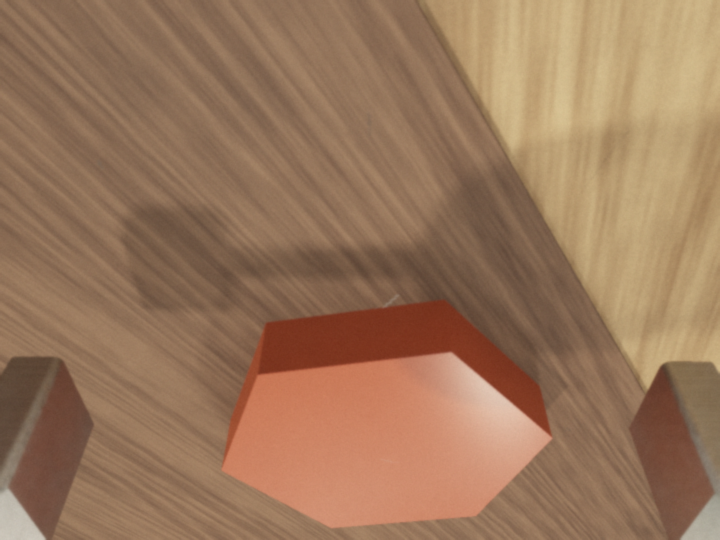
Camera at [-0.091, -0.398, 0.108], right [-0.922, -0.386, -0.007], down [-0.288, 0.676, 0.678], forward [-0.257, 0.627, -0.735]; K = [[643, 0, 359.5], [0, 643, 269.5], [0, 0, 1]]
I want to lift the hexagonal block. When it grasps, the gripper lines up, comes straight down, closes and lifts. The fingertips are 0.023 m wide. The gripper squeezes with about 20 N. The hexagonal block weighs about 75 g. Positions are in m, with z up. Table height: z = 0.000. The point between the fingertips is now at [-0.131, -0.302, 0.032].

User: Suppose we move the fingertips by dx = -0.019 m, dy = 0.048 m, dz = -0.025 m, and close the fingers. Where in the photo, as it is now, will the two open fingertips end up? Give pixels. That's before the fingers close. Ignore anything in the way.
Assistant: [160, 433] and [556, 436]

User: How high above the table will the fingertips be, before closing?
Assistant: 0.008 m

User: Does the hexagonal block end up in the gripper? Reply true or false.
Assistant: true
